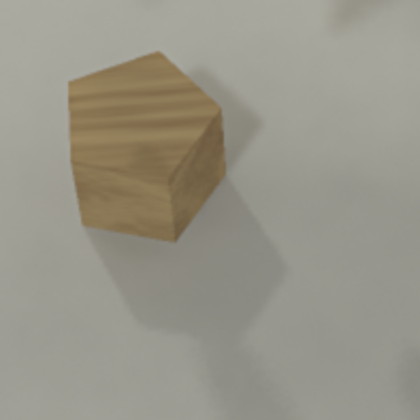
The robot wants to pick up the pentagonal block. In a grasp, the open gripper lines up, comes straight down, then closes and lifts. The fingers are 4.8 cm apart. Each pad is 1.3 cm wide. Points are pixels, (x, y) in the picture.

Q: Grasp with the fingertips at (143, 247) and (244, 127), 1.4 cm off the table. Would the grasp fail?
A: No
